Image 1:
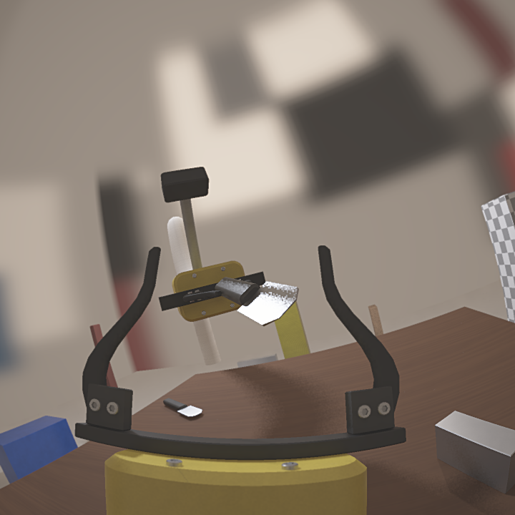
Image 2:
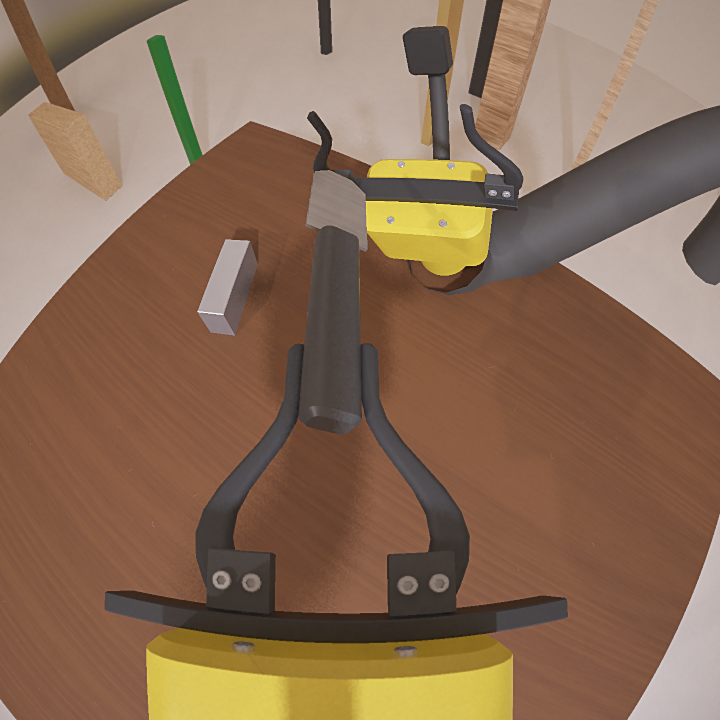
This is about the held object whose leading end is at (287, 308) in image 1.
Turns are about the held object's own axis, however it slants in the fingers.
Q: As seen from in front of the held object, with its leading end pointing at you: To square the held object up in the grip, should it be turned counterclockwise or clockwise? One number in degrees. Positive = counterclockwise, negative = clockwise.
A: -30
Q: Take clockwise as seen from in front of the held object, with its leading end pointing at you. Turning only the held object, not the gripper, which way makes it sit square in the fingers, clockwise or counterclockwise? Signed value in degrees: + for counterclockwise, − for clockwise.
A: -30
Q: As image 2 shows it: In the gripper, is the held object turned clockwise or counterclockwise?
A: clockwise
